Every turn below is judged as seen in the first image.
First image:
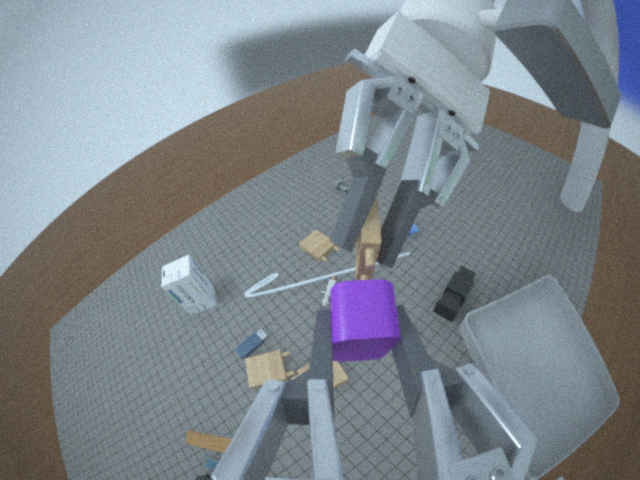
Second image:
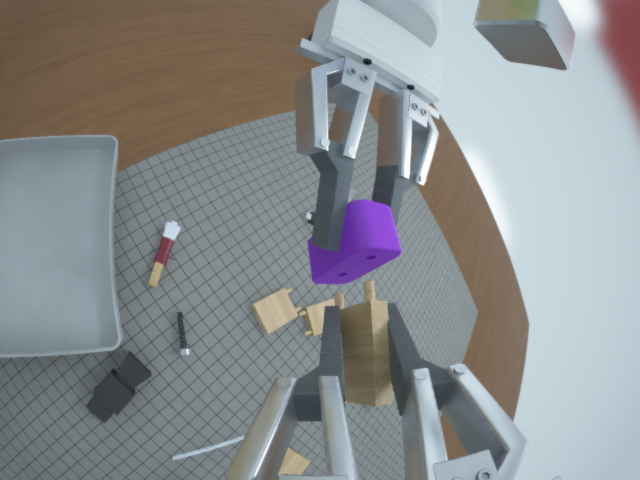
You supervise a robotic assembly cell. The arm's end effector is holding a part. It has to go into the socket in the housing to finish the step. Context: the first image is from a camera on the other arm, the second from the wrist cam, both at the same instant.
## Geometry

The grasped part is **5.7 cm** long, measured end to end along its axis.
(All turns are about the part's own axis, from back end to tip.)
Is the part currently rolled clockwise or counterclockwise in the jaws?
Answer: Counterclockwise
